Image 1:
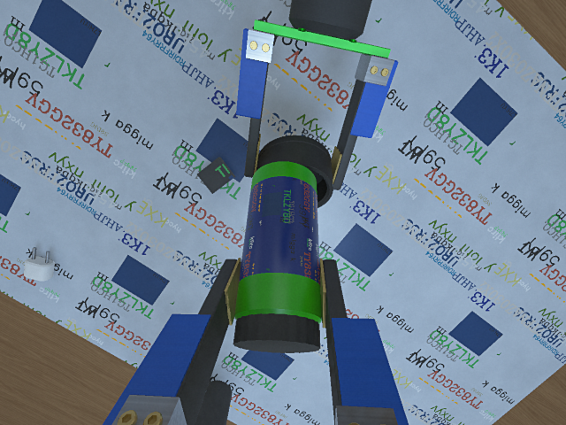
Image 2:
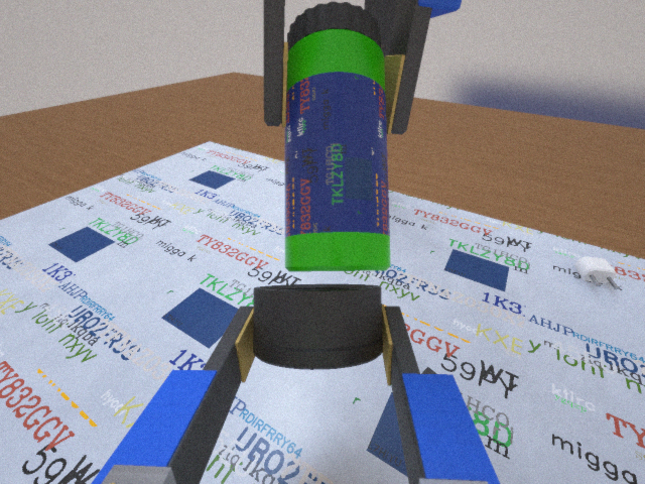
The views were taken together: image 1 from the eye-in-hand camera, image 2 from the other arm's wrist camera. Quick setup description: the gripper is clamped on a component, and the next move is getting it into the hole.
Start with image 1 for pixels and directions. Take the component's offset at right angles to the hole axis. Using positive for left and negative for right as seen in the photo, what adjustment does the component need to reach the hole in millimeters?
-7.7 mm
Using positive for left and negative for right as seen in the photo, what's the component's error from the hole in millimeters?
+7.7 mm
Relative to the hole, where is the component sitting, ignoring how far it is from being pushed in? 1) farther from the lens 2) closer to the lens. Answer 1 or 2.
2
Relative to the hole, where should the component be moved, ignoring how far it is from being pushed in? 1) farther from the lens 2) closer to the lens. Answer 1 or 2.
1
